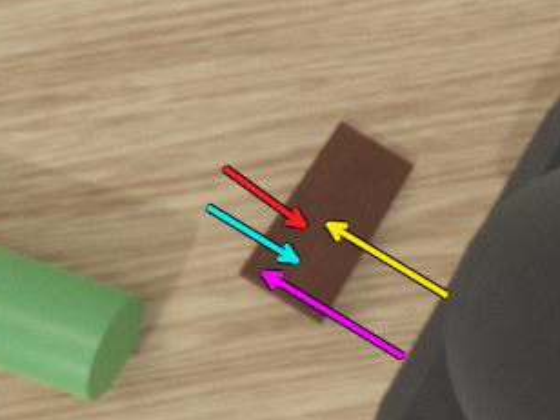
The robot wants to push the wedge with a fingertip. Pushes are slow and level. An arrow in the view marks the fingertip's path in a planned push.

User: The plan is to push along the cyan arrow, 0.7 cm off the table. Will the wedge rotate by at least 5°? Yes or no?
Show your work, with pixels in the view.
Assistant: The push goes from (209, 208) to (295, 259).
In the view, it goes mostly right.
The center of mass is at (320, 237).
The push's line passes below the center of mass.
Pushing right, below the center of mass, turns it counterclockwise.
Answer: Yes
